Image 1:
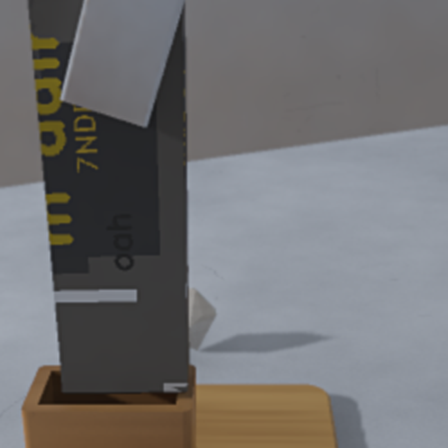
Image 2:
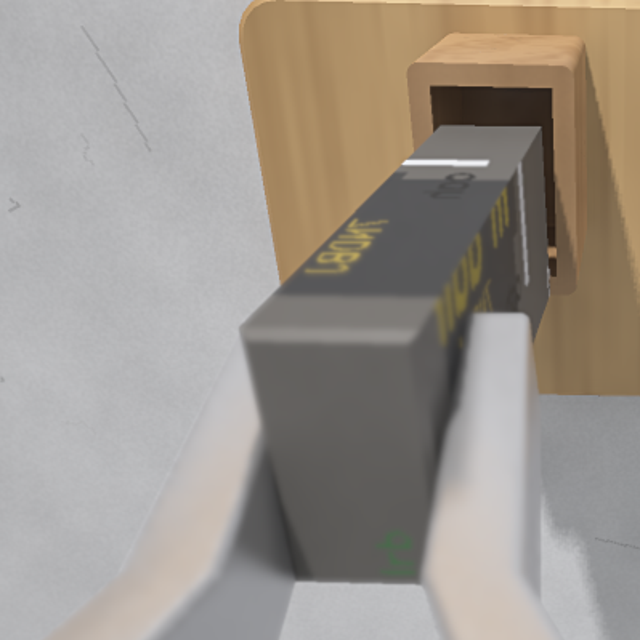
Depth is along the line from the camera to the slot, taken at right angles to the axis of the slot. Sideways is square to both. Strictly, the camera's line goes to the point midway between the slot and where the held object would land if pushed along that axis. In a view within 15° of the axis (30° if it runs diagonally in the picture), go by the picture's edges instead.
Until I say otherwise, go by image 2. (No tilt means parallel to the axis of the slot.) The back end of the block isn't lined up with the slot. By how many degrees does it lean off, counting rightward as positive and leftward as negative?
-2°

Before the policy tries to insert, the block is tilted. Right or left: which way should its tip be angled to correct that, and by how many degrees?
Left, 2 degrees

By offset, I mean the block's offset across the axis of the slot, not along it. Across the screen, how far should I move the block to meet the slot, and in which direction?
1.9 mm to the left

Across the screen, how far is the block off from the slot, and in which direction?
1.9 mm to the right

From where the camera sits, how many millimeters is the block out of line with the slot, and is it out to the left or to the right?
1.9 mm, to the right

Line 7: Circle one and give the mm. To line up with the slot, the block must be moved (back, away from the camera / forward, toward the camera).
Forward, toward the camera, 2.9 mm

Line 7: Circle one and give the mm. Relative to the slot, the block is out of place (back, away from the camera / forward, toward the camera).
Back, away from the camera, 2.9 mm
